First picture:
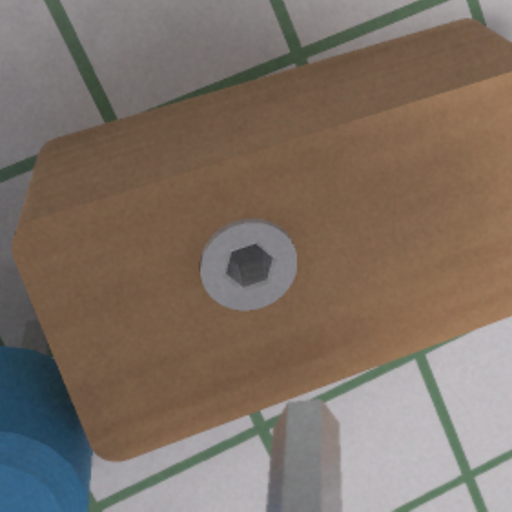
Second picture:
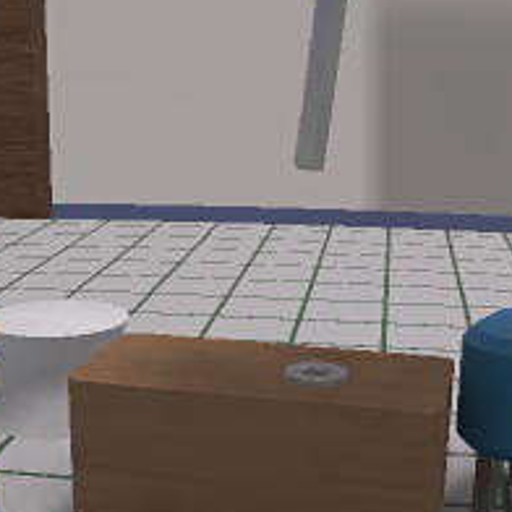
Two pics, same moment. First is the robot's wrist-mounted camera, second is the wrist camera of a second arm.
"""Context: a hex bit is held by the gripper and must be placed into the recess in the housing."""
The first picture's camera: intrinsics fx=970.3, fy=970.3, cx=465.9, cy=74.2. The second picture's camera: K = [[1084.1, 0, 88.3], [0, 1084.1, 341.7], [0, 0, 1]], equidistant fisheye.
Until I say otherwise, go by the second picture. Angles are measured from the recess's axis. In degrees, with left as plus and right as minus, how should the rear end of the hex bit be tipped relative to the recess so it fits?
+8°

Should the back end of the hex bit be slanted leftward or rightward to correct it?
It should be slanted leftward.

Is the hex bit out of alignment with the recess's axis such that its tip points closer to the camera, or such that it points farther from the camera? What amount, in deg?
Farther, 6°

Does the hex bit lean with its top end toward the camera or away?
toward

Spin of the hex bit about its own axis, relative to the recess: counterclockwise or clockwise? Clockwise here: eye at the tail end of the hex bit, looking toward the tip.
Clockwise

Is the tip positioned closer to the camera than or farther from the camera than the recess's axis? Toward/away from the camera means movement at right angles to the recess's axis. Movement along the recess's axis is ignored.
Closer
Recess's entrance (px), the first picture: [249, 267]
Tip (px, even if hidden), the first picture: [306, 424]
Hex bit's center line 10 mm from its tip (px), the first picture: [304, 483]
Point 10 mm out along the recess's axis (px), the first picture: [257, 298]
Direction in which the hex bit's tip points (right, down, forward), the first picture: [-0.15, -0.22, 0.96]
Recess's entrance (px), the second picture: [316, 371]
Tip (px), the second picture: [308, 168]
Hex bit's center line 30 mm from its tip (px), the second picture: [327, 27]
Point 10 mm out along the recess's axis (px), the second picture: [317, 327]
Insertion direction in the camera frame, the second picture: [0.03, 0.96, 0.27]
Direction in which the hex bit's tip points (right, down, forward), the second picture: [-0.08, 0.92, 0.39]
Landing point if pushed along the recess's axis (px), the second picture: [304, 373]
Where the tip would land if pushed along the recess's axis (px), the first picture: [258, 246]

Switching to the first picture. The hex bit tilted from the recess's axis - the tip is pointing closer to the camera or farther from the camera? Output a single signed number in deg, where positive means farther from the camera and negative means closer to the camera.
4

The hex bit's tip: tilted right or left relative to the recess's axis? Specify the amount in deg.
Right, 9°

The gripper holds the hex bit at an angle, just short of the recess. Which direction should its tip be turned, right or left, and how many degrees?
Left, 9 degrees
